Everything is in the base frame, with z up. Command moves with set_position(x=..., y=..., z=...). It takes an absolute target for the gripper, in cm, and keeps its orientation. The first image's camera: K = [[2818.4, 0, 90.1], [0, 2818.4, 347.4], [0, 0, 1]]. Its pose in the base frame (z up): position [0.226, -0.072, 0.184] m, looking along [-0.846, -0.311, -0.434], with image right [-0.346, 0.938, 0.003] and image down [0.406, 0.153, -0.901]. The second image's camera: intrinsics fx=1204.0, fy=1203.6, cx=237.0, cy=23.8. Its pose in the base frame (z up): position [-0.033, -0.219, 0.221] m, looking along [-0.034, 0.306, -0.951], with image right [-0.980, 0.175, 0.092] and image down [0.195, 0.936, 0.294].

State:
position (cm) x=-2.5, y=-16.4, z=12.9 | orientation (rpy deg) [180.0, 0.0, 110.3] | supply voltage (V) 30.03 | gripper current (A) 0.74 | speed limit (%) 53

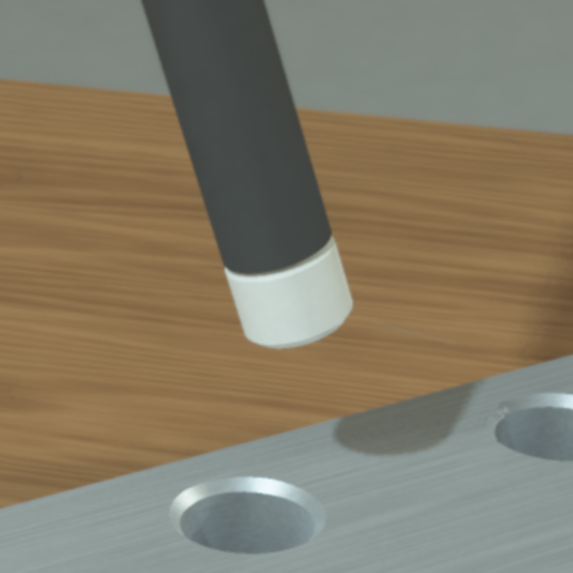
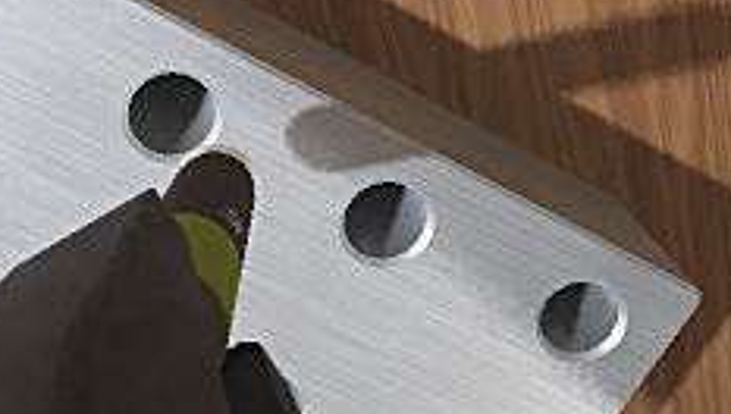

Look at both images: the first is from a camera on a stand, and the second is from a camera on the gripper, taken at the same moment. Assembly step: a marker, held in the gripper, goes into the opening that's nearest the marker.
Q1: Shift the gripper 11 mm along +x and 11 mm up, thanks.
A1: set_position(x=-1.4, y=-16.4, z=14.0)
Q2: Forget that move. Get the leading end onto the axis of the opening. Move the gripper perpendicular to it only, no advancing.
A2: set_position(x=-2.0, y=-16.8, z=12.9)
